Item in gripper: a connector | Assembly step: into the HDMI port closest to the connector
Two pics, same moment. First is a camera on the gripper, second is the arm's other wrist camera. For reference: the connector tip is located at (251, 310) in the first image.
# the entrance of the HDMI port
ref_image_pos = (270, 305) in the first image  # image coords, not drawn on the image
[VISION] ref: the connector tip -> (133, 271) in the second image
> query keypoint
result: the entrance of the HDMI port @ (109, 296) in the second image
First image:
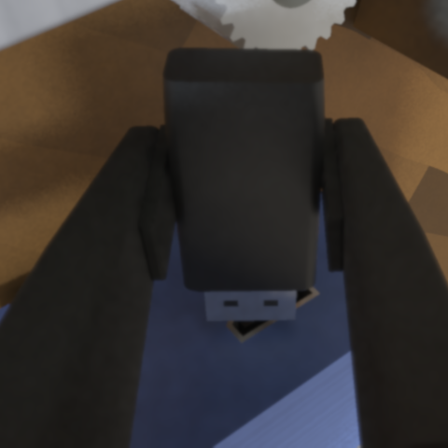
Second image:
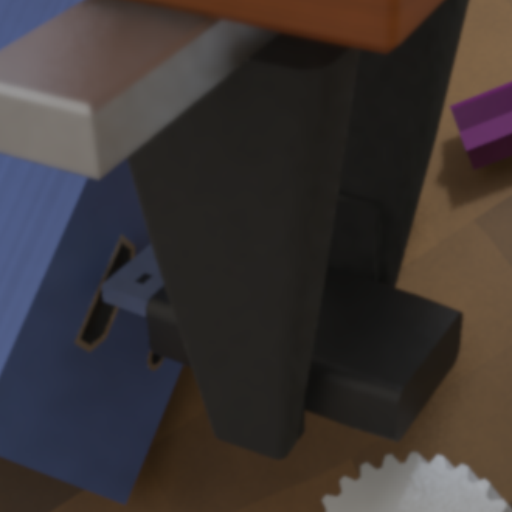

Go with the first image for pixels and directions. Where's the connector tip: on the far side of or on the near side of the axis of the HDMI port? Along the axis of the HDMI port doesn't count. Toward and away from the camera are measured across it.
near side
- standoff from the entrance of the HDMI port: 2.5 mm
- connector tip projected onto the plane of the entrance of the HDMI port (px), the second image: (118, 267)

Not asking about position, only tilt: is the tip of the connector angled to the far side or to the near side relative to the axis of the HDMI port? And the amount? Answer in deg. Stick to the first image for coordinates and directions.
1.5° to the near side

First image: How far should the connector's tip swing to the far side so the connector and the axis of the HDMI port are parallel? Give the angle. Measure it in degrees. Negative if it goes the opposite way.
1.5

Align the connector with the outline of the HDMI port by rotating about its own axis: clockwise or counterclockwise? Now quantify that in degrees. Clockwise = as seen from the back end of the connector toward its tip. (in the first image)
36.5° counterclockwise
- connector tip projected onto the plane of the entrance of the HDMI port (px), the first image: (252, 320)
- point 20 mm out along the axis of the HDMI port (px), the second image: (234, 334)

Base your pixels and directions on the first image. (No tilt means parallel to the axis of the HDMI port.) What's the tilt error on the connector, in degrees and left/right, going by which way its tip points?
2.1° left

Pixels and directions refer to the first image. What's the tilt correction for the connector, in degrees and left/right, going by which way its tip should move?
2.1° right

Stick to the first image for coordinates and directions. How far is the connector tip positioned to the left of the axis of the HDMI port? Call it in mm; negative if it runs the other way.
3.0

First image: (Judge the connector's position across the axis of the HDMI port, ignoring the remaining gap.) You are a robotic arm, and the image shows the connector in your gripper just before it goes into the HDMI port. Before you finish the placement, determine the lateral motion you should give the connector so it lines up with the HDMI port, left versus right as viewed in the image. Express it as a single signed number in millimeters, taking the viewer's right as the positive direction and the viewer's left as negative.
+3.0 mm
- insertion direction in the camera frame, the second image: [-0.89, -0.26, 0.38]

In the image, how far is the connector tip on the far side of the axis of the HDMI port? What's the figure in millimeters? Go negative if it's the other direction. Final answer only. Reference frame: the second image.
0.1

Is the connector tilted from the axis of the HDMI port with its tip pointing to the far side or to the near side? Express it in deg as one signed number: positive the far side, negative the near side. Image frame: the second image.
0.4
